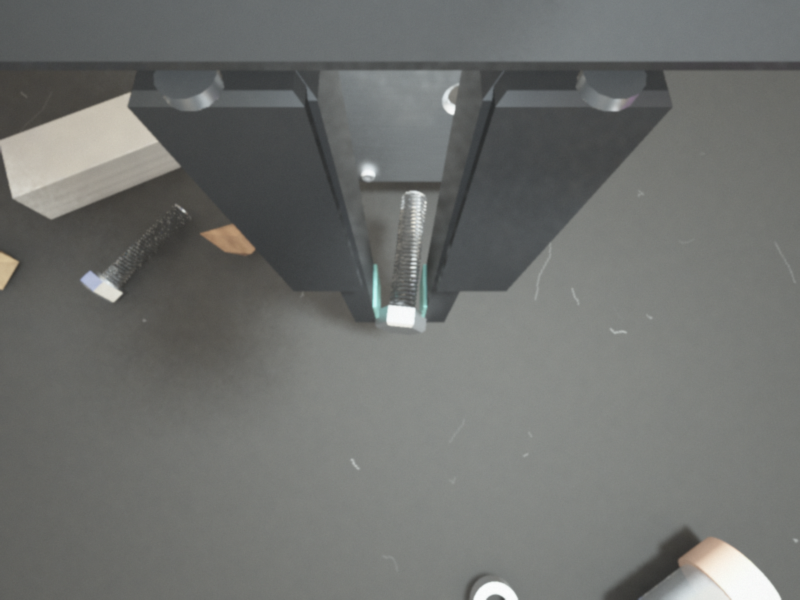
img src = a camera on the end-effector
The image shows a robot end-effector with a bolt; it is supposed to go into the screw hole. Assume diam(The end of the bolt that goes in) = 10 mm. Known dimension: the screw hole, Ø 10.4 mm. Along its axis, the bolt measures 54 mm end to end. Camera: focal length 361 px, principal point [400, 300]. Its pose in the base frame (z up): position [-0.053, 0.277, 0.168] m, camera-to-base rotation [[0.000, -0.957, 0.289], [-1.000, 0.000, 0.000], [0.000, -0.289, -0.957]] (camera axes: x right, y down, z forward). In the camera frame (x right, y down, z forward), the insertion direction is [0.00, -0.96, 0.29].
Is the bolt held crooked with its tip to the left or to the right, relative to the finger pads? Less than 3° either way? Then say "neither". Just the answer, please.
Right
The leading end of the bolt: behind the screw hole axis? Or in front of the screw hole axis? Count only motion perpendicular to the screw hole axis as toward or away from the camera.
Behind
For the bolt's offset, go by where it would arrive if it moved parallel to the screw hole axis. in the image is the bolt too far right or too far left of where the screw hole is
too far left
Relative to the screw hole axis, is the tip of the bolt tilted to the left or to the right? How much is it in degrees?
Right, 6°
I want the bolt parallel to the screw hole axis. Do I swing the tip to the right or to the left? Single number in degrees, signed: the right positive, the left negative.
-6
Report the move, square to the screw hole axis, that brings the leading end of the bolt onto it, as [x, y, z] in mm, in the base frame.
[0.0, -16.4, 23.8]
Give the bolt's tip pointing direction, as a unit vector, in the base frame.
[0.99, -0.11, 0.01]
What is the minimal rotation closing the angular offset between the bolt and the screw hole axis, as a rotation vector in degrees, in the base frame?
[0, 0, 6]
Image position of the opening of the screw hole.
[462, 99]
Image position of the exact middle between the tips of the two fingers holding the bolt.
[399, 305]
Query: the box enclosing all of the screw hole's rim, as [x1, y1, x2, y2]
[447, 87, 477, 111]
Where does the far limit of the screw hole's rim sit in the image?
[462, 111]
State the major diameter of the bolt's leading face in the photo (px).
24 px
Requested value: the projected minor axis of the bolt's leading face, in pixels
13 px
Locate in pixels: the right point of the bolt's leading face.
[426, 198]
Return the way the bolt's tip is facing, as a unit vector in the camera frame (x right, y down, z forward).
[0.11, -0.95, 0.28]
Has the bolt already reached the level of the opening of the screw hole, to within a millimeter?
No
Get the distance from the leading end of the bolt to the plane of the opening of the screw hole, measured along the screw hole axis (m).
0.0243 m
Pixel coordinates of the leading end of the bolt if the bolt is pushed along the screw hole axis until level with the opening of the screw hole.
[413, 146]
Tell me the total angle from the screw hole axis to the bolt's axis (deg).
6°
